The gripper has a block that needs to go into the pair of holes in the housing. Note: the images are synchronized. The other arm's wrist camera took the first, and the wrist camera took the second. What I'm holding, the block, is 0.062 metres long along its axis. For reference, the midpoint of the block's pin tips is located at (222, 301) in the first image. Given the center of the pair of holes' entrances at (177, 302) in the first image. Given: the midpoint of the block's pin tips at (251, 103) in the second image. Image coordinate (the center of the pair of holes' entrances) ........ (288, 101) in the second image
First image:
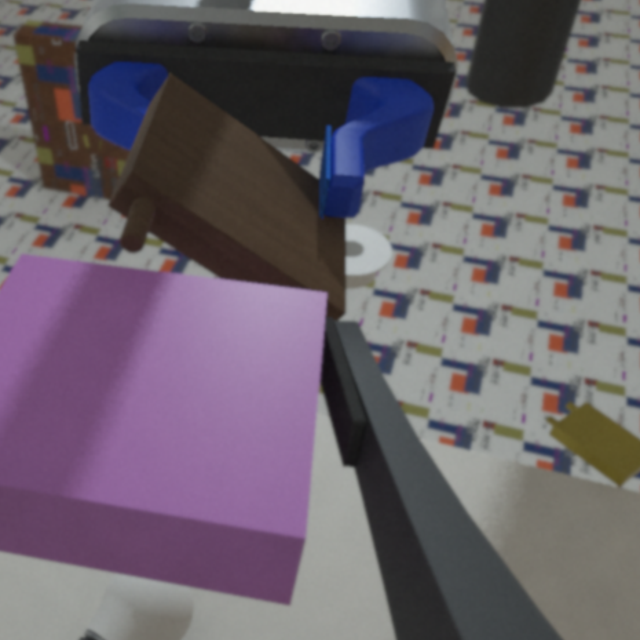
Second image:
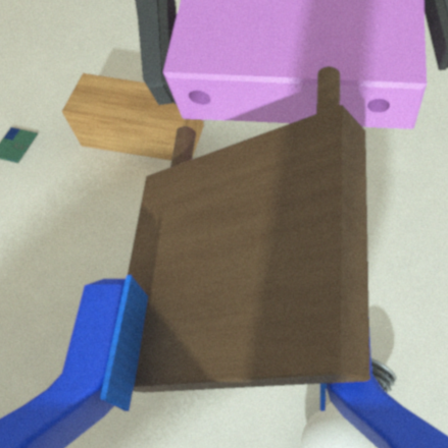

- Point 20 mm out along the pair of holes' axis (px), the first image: (195, 245)
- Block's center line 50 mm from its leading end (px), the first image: (245, 175)
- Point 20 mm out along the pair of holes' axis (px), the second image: (280, 176)
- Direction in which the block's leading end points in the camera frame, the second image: [0.02, -0.91, 0.41]
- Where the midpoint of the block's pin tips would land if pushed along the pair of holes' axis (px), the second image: (252, 98)
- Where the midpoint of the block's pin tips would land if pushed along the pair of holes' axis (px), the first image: (221, 306)
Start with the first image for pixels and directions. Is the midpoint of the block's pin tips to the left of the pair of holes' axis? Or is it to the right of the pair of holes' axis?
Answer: Right
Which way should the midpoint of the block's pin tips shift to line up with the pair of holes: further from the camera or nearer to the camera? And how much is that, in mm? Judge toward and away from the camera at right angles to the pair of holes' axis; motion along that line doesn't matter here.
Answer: Further, 2 mm
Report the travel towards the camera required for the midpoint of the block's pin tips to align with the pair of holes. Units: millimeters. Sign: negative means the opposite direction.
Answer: -2
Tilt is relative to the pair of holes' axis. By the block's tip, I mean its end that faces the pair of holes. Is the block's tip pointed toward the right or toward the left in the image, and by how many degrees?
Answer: Toward the right, 2.0°
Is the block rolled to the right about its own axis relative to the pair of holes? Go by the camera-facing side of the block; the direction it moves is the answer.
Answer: Yes
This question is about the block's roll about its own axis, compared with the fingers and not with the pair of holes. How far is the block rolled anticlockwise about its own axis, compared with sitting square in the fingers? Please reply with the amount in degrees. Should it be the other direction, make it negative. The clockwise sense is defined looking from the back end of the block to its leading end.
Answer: +31.8
